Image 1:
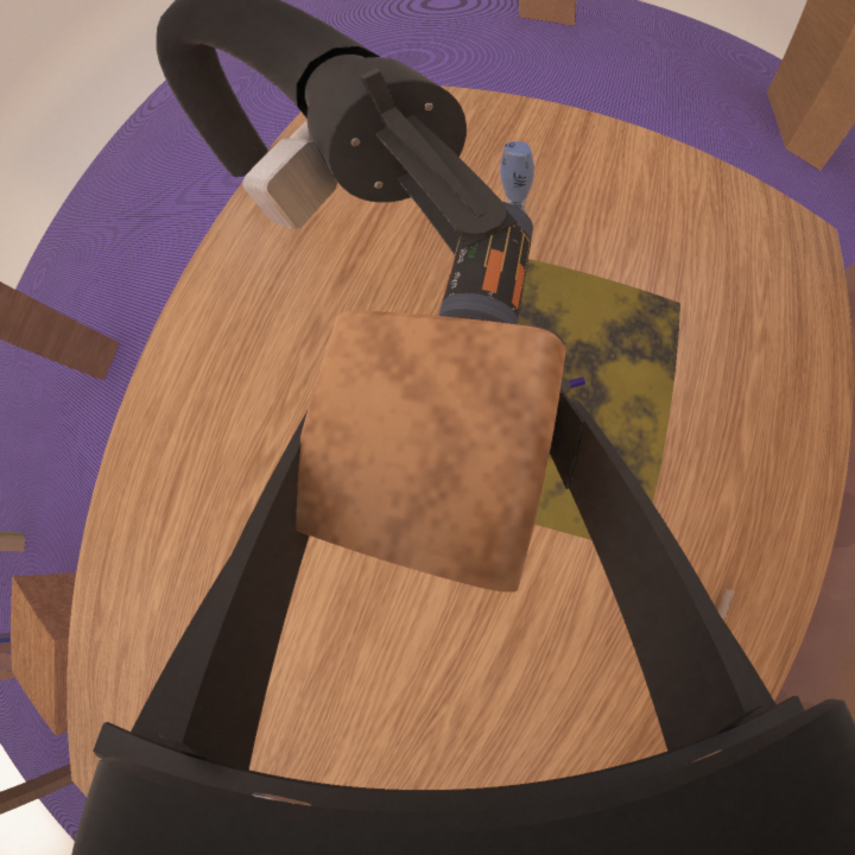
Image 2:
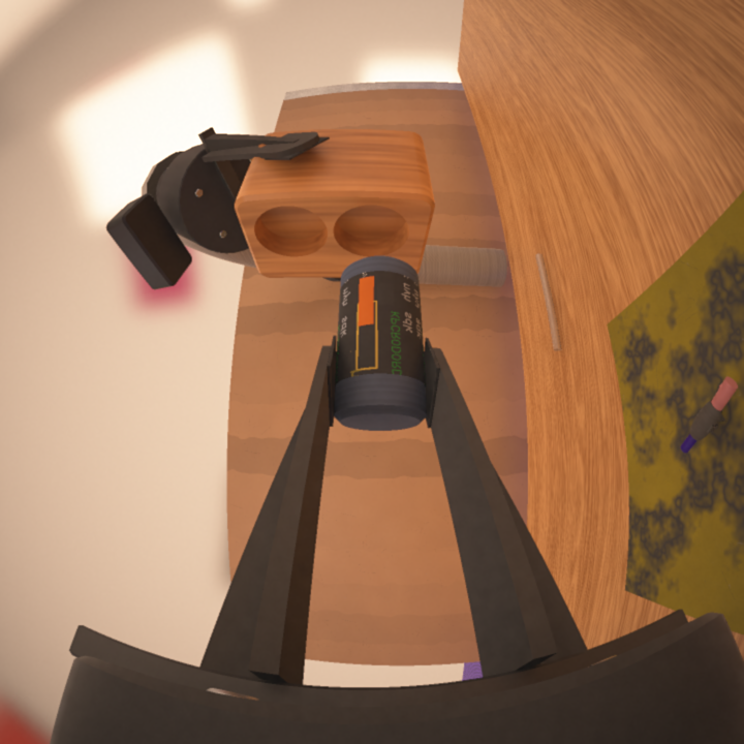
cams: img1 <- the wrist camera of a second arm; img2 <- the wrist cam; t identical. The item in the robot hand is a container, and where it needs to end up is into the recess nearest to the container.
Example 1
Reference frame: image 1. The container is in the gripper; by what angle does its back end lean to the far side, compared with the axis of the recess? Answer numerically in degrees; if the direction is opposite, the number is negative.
0
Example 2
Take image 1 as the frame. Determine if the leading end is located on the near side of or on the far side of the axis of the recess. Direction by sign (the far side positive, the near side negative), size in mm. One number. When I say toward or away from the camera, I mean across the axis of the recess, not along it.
+3.2
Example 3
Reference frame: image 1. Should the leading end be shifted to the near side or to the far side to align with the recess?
near side
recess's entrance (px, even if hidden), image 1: (459, 389)
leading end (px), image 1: (474, 333)
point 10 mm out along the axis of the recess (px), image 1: (465, 362)
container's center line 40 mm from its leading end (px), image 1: (493, 247)
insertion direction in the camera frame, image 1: [-0.23, 0.96, -0.14]
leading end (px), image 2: (379, 276)
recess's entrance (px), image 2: (371, 232)
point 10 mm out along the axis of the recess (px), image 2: (371, 250)
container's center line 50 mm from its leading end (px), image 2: (380, 406)
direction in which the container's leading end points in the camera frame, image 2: [0.01, -0.94, 0.34]
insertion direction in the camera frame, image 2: [0.01, -0.94, 0.35]
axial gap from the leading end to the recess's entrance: 23.0 mm
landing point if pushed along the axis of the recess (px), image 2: (379, 233)
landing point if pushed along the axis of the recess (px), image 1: (461, 392)
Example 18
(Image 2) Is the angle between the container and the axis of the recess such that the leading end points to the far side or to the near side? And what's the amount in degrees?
0°
